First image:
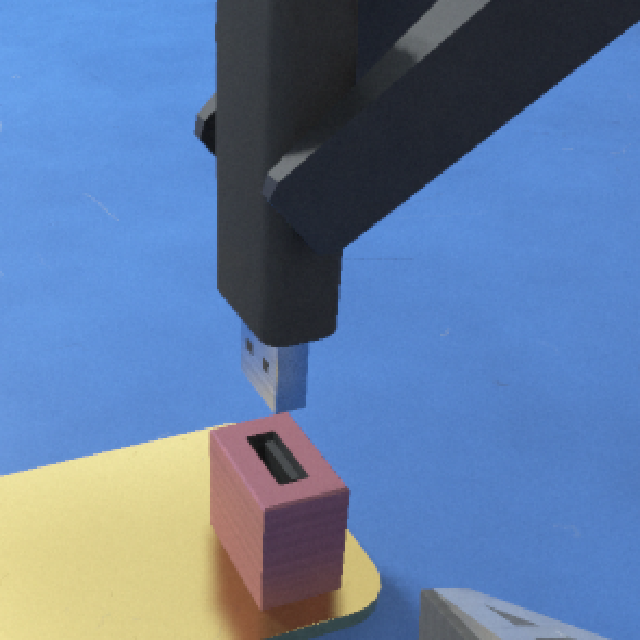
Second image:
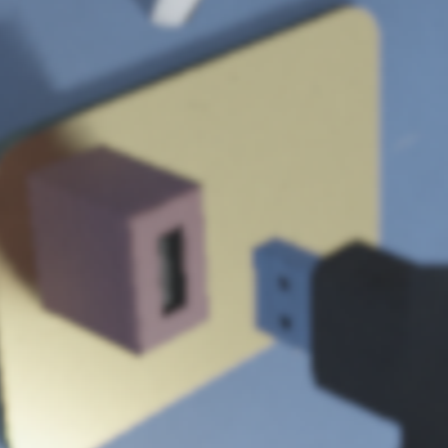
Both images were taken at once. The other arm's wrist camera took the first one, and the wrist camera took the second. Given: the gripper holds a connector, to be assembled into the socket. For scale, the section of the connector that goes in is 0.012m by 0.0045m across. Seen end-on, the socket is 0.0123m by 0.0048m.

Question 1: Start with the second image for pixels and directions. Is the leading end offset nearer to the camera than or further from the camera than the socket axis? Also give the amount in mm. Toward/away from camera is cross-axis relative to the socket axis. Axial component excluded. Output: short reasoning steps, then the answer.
The second image: leading end at (263,282), socket at (173,272)
The first image: leading end at (272,388), socket at (276,456)
Let g be the gap along the axis, d the offset away from the second image's camera, and s the offset downward in the second image
s ≈ -3.4 mm
In the second image it looks 10.8 mm out along the axis: 0.76 g + 0.65 d + 0.01 s = 10.8
In the first image it looks -0.9 mm across the axis (right is positive): -0.97 d + 0.22 s = -0.9
Solving: g = 14.1 mm, d = 0.2 mm
=> 0.2 mm further
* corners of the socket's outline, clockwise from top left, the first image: (244,437), (274,430), (310,477), (278,485)
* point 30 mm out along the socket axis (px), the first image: (283,271)
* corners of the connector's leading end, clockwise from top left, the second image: (249,246), (274,233), (277,317), (252,330)
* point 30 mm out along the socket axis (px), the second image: (347,349)
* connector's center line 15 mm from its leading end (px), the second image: (354,321)
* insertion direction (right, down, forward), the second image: [-0.77, -0.31, 0.56]
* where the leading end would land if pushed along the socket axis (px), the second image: (184,248)
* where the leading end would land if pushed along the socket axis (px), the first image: (269,470)
